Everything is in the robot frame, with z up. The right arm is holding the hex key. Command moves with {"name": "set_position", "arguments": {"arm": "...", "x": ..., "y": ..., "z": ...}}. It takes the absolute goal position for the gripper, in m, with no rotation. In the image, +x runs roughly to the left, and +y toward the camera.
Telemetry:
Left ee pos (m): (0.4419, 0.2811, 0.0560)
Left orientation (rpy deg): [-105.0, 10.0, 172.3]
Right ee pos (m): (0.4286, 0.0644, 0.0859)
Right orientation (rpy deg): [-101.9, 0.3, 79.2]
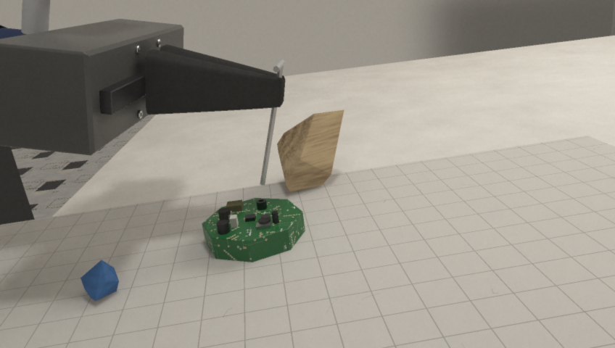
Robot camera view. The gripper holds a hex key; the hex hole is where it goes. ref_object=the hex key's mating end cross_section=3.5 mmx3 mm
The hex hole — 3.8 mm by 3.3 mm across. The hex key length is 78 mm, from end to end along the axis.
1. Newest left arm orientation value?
[-105.0, 10.0, 172.3]

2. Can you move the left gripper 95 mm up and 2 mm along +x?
{"name": "set_position", "arguments": {"arm": "left", "x": 0.4439, "y": 0.2811, "z": 0.1510}}
